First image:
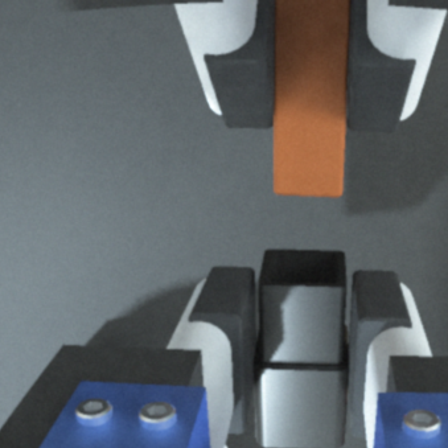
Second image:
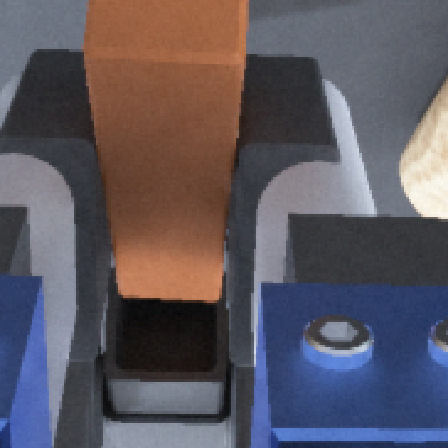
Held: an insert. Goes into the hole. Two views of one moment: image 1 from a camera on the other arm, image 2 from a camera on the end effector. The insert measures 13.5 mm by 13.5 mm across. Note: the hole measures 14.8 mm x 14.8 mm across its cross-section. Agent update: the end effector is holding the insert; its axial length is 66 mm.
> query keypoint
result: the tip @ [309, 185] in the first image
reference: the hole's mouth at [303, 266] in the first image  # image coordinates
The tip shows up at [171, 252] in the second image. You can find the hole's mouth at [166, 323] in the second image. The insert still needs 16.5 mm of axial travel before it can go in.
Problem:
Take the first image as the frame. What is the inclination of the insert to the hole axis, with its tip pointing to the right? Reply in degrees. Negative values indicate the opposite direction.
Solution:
0

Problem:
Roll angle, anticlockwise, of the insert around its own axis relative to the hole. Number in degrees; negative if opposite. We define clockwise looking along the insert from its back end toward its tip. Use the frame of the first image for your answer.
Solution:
-2

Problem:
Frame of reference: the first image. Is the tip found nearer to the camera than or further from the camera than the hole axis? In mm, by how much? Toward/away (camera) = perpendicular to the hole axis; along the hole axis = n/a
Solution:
4.4 mm further

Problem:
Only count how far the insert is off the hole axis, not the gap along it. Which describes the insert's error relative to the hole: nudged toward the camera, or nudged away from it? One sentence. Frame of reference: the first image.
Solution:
It's nudged away from the camera.

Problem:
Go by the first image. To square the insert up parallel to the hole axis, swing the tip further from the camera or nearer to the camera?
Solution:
Nearer

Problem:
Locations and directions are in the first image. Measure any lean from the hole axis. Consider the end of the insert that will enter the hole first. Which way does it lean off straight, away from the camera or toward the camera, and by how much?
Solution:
Away from the camera, 3°

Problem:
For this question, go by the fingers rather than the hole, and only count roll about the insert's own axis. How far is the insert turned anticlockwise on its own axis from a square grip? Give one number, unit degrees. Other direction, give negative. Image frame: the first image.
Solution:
-2
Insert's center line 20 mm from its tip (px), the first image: [312, 90]
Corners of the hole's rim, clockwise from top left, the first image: [271, 251], [338, 253], [339, 283], [265, 281]
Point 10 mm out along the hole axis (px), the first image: [304, 222]
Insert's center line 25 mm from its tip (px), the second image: [170, 179]
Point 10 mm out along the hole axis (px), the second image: [165, 299]
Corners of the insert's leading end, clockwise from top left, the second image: [130, 208], [218, 213], [214, 297], [124, 292]
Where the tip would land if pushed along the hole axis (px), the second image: [172, 295]
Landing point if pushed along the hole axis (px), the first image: [308, 258]

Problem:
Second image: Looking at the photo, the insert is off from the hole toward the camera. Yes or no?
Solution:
No

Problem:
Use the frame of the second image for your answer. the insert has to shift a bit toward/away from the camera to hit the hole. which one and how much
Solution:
toward, 4.4 mm

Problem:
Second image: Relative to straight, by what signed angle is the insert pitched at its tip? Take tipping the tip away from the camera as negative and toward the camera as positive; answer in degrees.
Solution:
-3°
